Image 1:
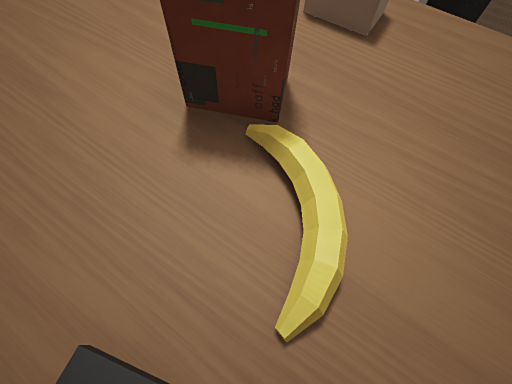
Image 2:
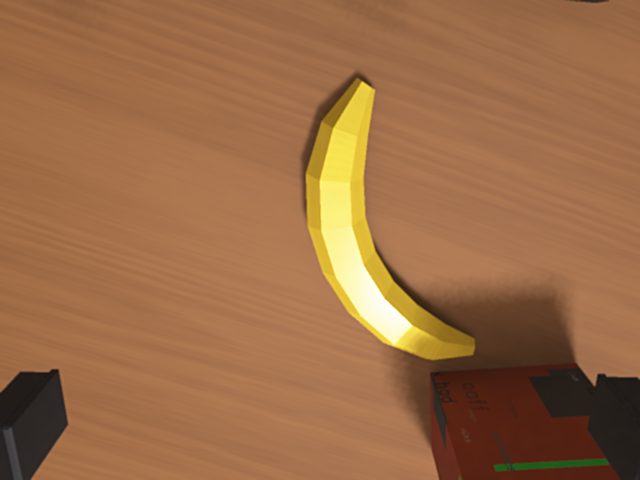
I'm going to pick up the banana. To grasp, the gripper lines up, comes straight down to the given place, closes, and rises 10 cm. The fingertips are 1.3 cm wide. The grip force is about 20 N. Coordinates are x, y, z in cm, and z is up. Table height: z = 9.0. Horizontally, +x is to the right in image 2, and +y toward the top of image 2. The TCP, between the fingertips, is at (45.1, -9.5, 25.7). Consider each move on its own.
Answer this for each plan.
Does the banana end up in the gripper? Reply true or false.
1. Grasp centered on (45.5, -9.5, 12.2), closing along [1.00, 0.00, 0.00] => false
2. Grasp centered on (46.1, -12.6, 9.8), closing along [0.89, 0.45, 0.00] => true
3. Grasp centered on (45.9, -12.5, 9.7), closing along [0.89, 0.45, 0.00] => true
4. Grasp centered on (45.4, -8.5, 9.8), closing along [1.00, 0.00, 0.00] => true
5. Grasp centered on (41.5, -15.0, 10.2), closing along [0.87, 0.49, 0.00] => false
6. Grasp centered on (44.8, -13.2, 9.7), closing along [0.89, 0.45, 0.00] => true
